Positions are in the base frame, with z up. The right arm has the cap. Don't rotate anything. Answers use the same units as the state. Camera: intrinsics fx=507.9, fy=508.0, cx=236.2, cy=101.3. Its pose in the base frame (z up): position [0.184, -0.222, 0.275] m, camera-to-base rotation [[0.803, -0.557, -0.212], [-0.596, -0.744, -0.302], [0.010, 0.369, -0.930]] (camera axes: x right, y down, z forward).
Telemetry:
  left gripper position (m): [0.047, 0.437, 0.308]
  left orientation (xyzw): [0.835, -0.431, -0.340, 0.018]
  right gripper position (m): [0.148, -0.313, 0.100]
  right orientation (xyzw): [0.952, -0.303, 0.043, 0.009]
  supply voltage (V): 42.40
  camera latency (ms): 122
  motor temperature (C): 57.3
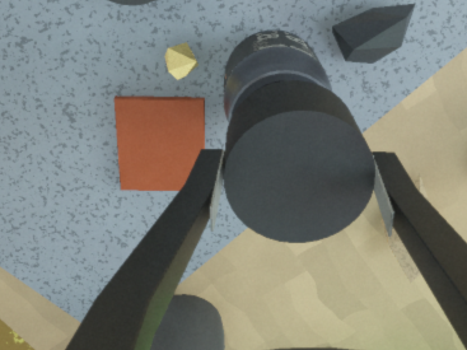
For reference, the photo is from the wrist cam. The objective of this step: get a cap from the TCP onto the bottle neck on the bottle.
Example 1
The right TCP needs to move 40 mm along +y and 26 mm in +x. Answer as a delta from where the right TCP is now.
[0.026, 0.040, 0.000]
